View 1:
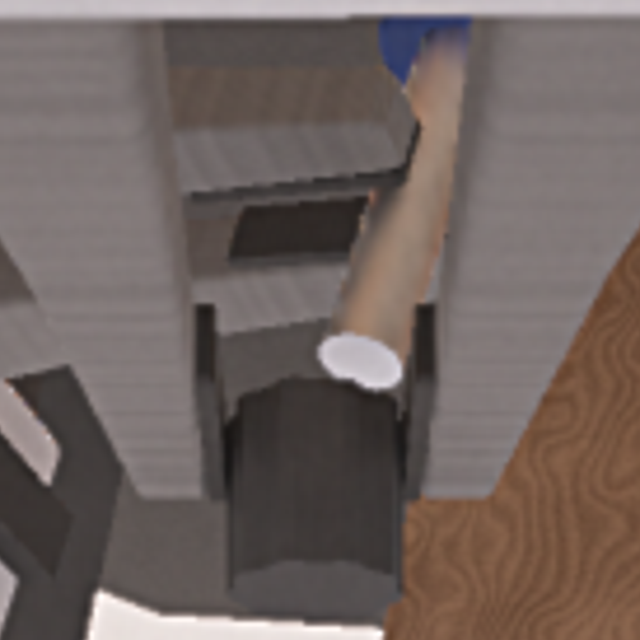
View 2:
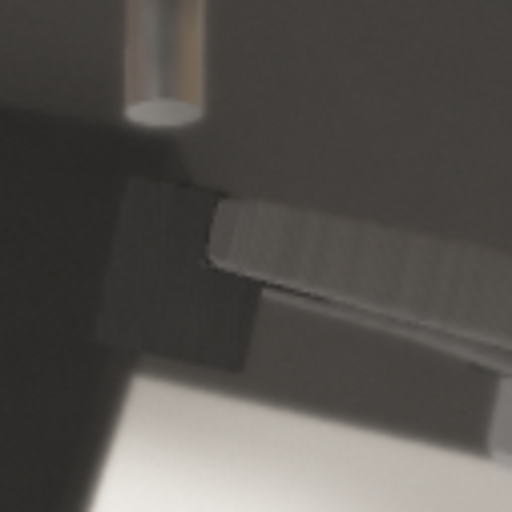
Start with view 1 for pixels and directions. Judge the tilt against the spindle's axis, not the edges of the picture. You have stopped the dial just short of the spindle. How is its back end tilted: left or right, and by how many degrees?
Right, 16°
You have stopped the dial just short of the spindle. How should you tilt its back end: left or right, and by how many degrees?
Left, 16°
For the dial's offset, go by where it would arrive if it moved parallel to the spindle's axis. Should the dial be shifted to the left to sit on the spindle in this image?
No
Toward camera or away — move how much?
2.7 mm away from the camera.
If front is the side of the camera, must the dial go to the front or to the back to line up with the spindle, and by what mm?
To the back, 2.7 mm.
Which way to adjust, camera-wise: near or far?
Far.
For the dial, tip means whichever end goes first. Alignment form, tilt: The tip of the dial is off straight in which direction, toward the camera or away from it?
The tip is off straight by 5° toward the camera.
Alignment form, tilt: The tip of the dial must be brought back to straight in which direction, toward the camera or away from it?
The tip must be brought back 5° away from the camera.
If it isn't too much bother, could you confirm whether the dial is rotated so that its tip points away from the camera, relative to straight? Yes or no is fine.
No
